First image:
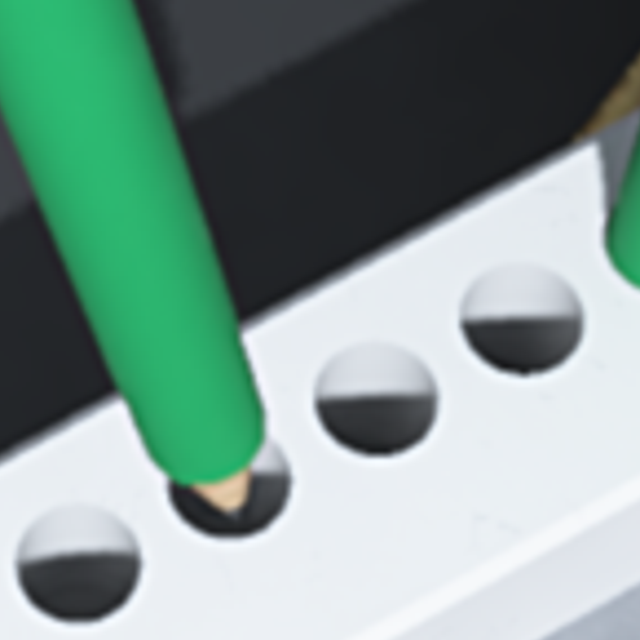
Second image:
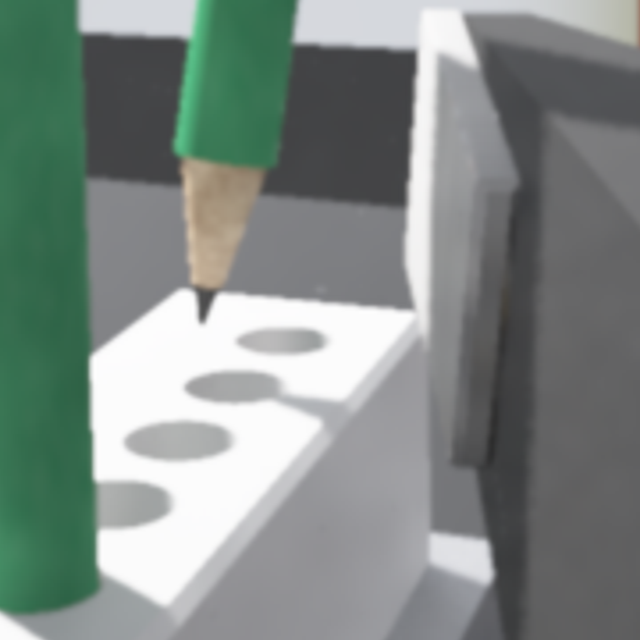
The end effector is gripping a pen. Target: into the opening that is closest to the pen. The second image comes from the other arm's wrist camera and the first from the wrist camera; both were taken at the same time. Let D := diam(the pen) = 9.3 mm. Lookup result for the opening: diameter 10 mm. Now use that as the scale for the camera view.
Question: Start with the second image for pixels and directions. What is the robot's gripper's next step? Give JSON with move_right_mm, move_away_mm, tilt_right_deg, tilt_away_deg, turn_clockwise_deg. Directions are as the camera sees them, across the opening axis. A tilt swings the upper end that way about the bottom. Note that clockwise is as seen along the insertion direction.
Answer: {"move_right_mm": 3.0, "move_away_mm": -3.2, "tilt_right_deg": -9, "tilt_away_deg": -4, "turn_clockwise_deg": 0}
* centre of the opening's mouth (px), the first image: (228, 480)
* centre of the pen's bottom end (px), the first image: (235, 511)
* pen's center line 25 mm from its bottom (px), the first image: (183, 371)
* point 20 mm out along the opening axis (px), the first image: (235, 380)
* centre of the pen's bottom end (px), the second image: (201, 325)
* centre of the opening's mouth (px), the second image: (235, 386)
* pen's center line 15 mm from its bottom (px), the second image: (224, 166)
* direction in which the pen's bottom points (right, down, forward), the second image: [-0.14, 0.99, 0.10]
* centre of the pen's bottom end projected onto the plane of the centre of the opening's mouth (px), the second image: (202, 375)
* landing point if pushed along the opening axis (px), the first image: (234, 533)

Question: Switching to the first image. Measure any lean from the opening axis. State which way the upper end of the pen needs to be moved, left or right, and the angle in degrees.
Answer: Right, 10 degrees
